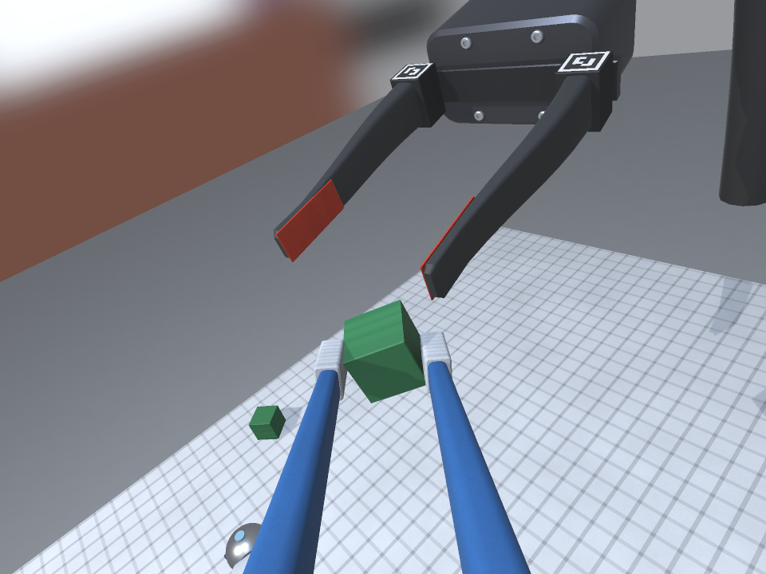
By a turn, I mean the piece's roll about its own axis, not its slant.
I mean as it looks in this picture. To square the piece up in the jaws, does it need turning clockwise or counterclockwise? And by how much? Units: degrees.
Clockwise, 20 deg
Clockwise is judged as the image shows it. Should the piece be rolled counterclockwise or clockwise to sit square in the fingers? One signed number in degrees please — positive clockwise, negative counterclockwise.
20
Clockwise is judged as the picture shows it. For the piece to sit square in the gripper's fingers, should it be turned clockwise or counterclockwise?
Clockwise
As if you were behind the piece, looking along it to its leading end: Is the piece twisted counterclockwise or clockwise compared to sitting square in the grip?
Counterclockwise
